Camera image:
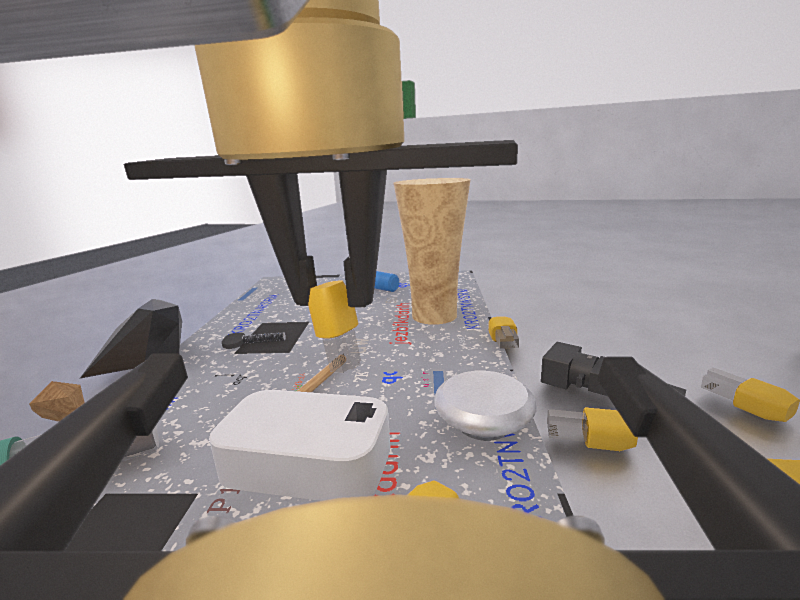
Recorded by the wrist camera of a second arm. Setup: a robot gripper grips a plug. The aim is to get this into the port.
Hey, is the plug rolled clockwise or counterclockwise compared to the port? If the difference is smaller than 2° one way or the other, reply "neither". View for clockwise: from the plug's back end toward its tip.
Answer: clockwise
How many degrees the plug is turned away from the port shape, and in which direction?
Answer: 20° clockwise
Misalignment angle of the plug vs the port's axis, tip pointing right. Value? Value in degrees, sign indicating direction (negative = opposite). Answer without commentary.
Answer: +7
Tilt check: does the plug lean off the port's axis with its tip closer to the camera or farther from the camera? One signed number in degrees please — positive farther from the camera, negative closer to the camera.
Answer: -8
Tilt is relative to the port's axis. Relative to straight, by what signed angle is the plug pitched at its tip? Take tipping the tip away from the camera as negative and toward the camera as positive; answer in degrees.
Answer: +8°
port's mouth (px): (359, 411)
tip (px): (346, 366)
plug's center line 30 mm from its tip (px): (329, 294)
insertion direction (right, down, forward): [0.05, 0.94, 0.33]
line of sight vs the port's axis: 56°
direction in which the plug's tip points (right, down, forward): [0.19, 0.96, 0.22]
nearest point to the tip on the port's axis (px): (355, 366)
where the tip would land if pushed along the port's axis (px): (350, 412)
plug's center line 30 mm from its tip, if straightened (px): (339, 295)
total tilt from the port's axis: 11°
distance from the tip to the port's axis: 4 mm
